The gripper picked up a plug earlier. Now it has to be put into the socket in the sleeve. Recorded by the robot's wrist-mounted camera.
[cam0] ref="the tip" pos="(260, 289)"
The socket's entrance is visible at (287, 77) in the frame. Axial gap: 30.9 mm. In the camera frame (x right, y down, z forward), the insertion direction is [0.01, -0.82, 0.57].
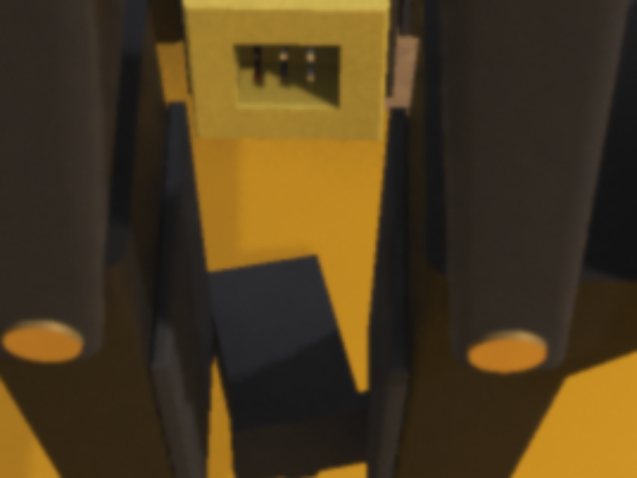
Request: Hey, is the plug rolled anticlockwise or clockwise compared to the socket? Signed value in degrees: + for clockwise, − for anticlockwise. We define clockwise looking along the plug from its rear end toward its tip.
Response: 1

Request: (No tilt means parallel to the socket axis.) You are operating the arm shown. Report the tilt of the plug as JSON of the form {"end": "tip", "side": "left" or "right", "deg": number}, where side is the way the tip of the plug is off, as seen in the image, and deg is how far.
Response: {"end": "tip", "side": "left", "deg": 14}

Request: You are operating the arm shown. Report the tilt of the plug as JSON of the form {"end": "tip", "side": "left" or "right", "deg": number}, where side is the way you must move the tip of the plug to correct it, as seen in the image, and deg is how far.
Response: {"end": "tip", "side": "right", "deg": 14}

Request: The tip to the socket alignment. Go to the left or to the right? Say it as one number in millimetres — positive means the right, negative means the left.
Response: 1.8

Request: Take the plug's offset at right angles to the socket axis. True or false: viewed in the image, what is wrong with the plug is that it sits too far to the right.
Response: False

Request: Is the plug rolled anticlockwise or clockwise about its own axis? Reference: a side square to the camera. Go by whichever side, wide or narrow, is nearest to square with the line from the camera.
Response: Clockwise

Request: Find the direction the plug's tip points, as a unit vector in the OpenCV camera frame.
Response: [-0.23, -0.81, 0.54]

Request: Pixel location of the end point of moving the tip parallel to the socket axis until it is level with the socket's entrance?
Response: (271, 74)

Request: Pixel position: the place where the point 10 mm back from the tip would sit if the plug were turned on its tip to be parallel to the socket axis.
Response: (256, 371)
